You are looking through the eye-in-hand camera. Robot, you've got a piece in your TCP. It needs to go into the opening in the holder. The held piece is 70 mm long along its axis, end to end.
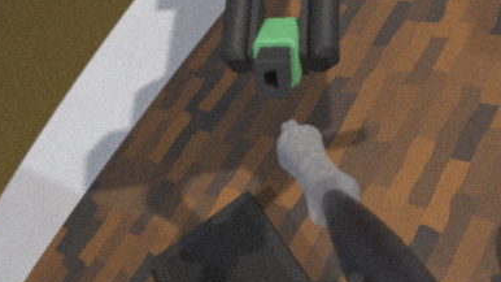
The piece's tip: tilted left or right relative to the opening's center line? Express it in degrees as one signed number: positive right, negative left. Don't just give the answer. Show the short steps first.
Tip at (288, 131)
30 mm back along its center line: (345, 219)
If it were straight, that would be at (268, 231)
The difference has a component of 72.5 px right
At about 7.21 px/mm, that's 72.5 / 7.21 = 10.1 mm
Its back end leans asin(10.1 / 30) = 20° that way, so its tip points left
Final answer: -20
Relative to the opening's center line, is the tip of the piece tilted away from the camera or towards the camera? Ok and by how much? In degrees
away, 8°
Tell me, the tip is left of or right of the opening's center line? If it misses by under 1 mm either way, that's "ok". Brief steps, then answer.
Tip at (288, 131), opening at (270, 80)
Gap along the axis ≈ 18.1 mm
Pushed straight in, it lands at (297, 89)
Its miss has a component of 28.4 px right
Scale that way ≈ 4.9 px/mm
Offset = 28.4 / 4.9 = 5.8 mm
Final answer: right
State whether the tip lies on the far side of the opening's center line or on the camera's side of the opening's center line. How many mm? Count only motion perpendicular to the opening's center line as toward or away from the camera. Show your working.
Tip at (288, 131), opening at (270, 80)
Gap along the axis ≈ 18.1 mm
Pushed straight in, it lands at (297, 89)
Its miss has a component of 1.3 px away from the camera
Scale that way ≈ 4.46 px/mm
Offset = 1.3 / 4.46 = 0.3 mm
Final answer: far side, 0.3 mm
